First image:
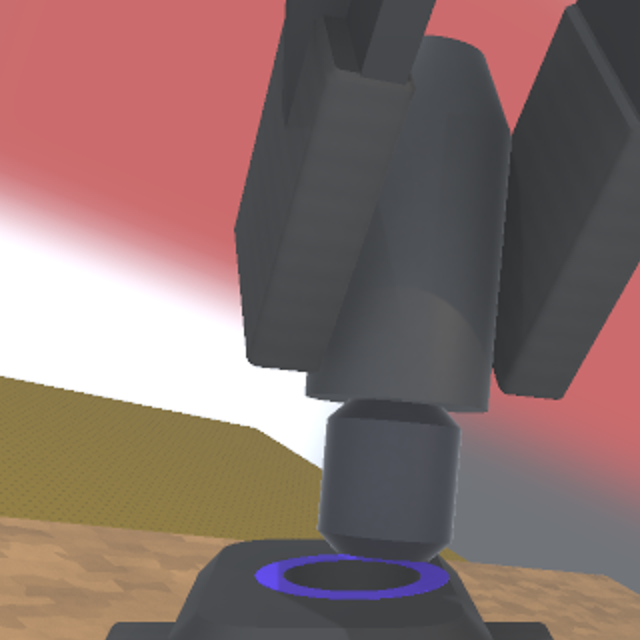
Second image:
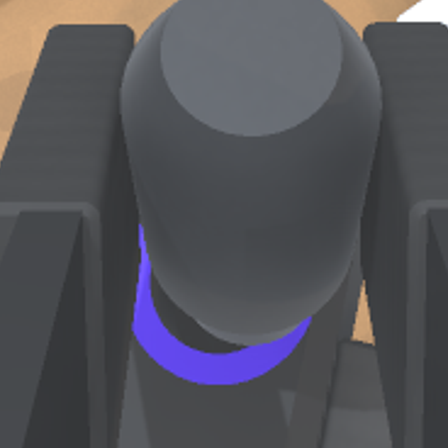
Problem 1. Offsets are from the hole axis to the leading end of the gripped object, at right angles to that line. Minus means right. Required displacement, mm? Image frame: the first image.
2.8 mm
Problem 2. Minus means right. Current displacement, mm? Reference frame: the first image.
-2.8 mm
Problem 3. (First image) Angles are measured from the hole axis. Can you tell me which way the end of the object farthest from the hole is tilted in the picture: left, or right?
Right
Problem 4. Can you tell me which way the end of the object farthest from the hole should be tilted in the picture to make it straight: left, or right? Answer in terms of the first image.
Left
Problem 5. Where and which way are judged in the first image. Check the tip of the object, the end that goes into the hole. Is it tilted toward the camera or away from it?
Toward the camera
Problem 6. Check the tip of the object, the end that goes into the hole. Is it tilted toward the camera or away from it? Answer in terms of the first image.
Toward the camera
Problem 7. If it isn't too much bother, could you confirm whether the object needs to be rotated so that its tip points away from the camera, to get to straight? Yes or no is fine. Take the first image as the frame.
Yes
